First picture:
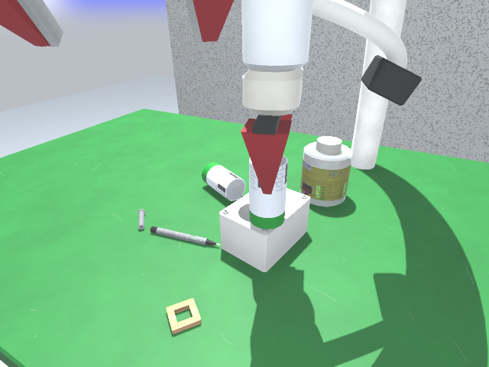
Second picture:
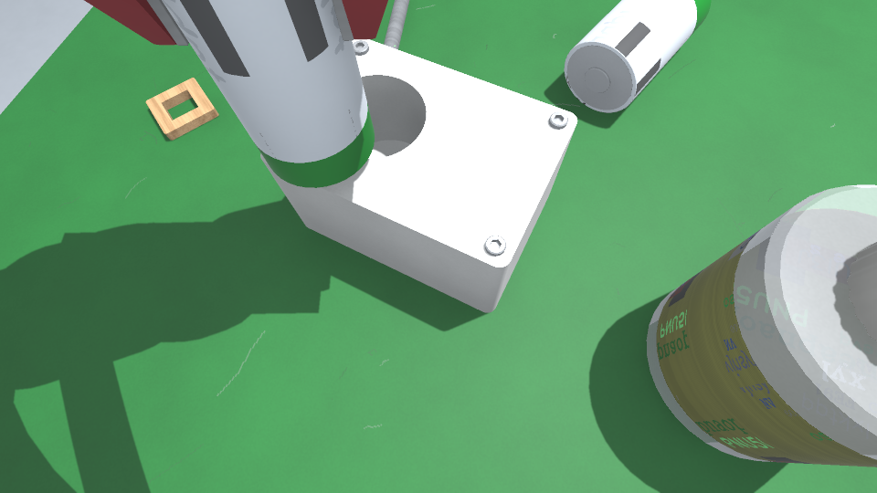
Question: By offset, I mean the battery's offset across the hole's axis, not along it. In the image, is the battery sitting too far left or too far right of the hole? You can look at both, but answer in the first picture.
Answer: Right
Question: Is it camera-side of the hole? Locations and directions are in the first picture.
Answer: Yes.
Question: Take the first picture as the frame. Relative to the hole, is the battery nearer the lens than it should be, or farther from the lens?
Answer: Nearer
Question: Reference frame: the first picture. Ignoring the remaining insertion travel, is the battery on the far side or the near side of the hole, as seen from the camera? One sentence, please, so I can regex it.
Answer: It is on the near side.
